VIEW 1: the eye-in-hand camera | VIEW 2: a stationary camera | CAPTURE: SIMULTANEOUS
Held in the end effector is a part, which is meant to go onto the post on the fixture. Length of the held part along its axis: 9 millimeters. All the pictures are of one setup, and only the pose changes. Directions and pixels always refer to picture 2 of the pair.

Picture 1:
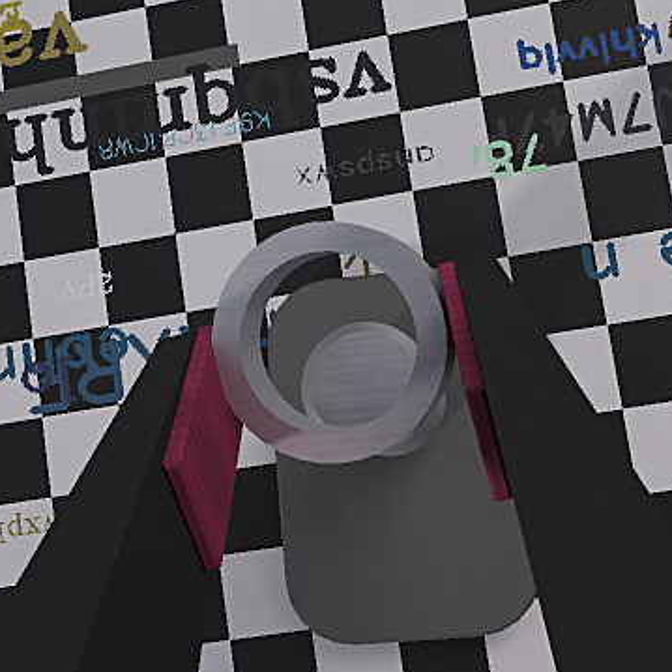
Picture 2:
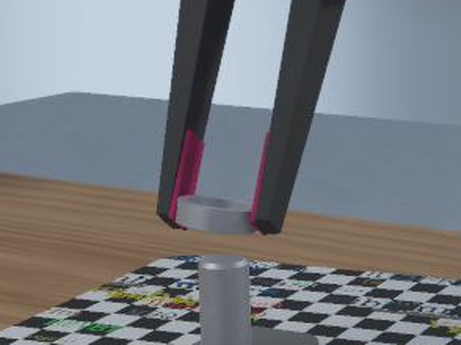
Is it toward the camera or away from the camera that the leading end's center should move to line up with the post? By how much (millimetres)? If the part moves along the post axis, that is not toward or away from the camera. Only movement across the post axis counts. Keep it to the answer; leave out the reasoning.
Away, 5.2 mm
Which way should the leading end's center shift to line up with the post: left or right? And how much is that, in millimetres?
Right, 2.4 mm
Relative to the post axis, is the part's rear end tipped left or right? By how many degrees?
Right, 9°
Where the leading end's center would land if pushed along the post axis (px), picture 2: [217, 262]
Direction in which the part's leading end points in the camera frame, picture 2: [-0.14, 0.99, 0.08]
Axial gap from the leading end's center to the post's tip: 14.3 mm

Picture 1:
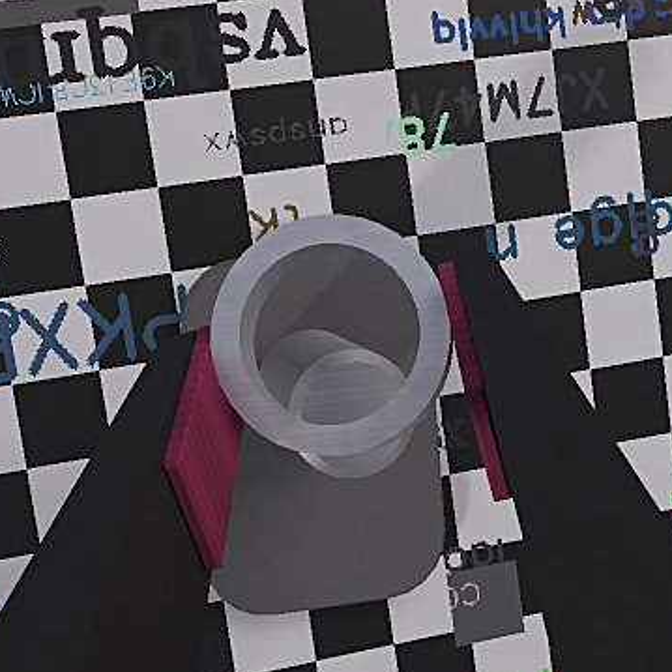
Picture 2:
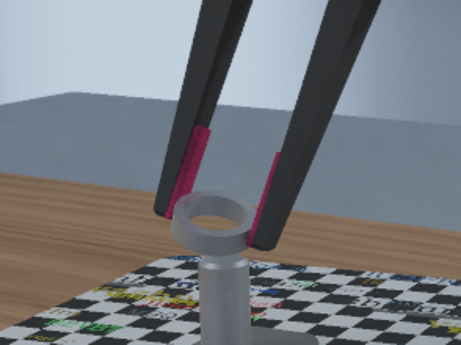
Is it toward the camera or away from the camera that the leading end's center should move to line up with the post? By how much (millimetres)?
Away, 13.2 mm
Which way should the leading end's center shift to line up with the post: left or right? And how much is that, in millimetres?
Right, 3.7 mm
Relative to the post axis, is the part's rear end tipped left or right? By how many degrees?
Right, 8°
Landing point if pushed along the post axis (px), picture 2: [214, 267]
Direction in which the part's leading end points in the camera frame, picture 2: [-0.16, 0.87, 0.47]
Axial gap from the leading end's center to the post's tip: 13.6 mm

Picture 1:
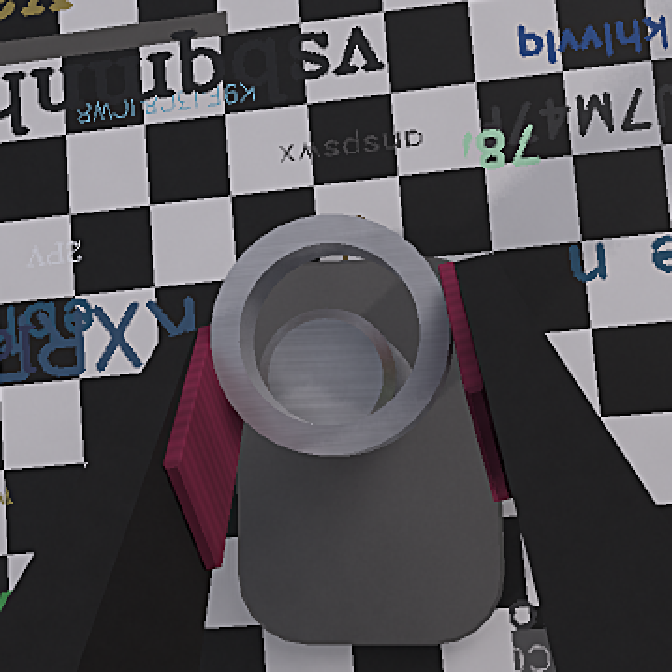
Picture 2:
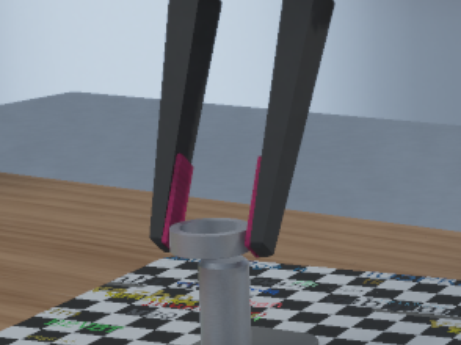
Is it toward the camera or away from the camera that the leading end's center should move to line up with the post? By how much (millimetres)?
Away, 2.3 mm
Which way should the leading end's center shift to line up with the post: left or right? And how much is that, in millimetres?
Right, 4.7 mm
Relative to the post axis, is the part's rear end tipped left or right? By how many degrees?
0°
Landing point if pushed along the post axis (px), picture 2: [211, 260]
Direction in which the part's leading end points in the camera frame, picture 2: [0.02, 0.99, 0.15]
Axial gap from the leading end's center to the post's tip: 4.4 mm

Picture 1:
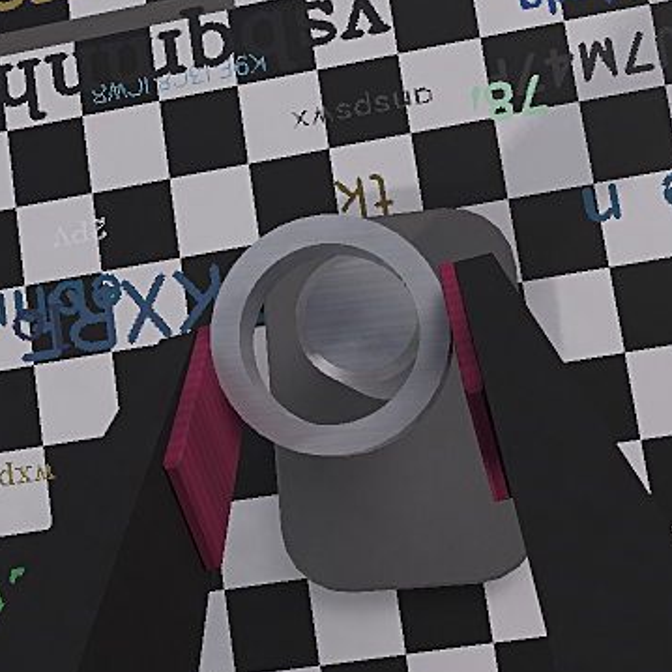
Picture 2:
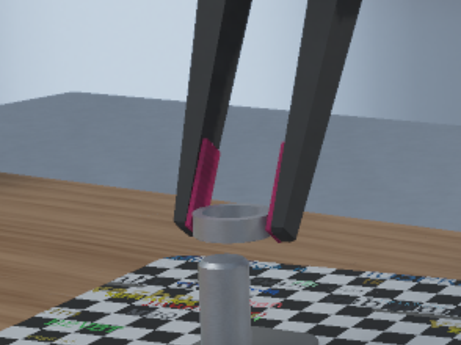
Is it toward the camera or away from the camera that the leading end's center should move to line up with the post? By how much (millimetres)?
Toward, 2.5 mm
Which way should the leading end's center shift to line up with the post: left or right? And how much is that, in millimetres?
Left, 4.3 mm
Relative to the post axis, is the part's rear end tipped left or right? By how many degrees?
0°
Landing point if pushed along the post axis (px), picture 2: [234, 256]
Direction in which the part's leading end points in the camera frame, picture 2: [0.02, 0.99, 0.15]
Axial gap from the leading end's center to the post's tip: 9.0 mm

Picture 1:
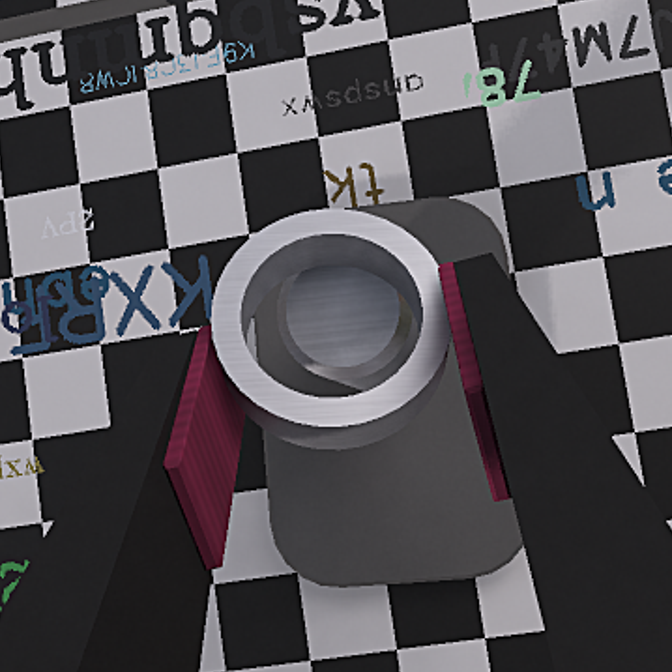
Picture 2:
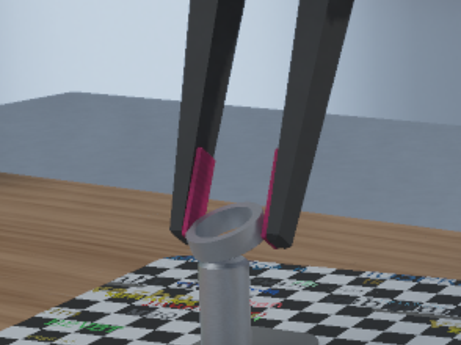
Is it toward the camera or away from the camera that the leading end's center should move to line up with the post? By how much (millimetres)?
Toward, 3.8 mm
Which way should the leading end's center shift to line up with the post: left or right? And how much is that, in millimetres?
Left, 3.4 mm
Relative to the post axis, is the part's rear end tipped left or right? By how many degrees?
Left, 18°
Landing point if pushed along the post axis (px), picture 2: [232, 256]
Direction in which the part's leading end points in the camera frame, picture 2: [0.30, 0.89, 0.35]
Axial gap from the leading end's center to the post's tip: 5.6 mm
